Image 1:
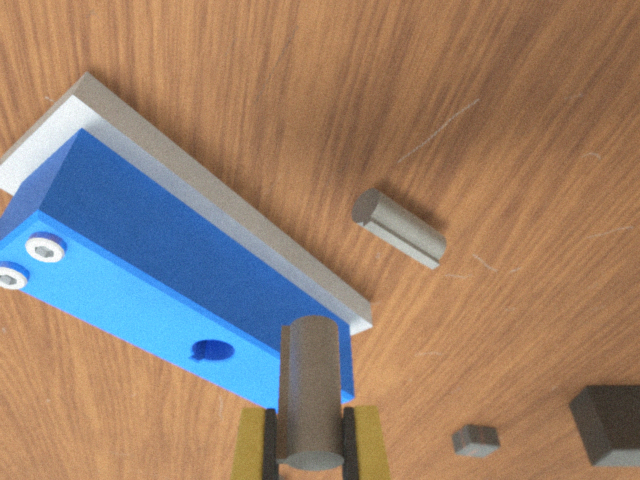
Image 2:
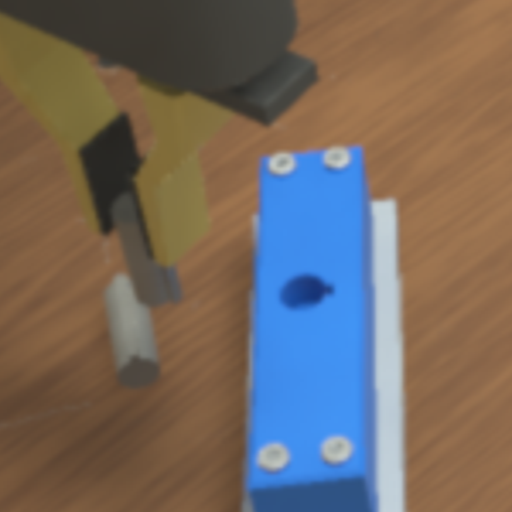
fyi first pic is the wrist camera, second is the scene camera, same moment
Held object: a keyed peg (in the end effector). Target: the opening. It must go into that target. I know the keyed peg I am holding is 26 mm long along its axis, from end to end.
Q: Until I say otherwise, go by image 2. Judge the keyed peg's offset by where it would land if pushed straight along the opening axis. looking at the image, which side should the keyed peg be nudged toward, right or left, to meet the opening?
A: right

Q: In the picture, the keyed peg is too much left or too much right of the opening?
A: Too much left

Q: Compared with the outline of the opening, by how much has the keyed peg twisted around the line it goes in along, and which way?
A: Clockwise, 38°.

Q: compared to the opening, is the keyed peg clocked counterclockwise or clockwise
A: clockwise

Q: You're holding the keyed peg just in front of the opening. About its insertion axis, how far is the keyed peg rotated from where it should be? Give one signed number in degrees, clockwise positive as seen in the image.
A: +38°
